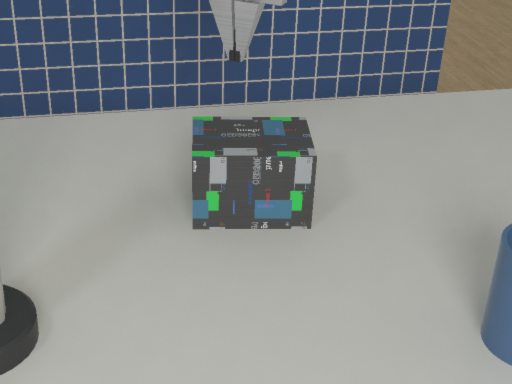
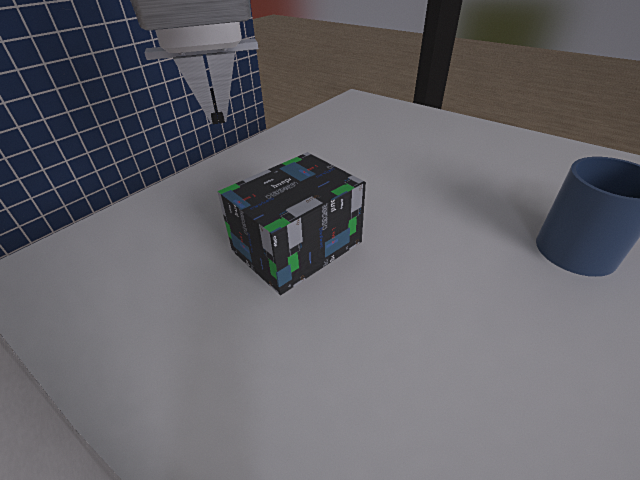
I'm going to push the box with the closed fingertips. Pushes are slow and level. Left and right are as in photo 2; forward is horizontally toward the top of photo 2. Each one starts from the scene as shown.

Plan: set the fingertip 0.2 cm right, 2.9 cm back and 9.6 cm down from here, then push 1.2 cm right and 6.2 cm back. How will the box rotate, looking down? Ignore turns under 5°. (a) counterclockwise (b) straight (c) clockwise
a

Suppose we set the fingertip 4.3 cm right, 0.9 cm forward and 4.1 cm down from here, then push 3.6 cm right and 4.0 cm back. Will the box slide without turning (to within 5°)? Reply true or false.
false

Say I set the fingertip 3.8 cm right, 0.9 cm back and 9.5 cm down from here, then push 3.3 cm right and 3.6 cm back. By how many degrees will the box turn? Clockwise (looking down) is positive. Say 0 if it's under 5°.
25
